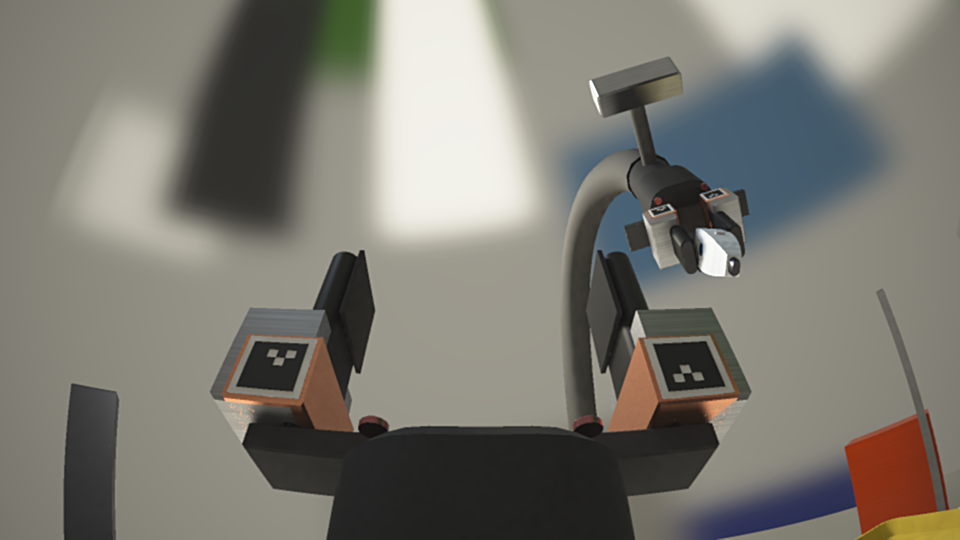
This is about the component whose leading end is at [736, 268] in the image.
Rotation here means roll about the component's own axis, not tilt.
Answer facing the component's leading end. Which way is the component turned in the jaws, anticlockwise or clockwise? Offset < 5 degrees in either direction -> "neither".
Clockwise
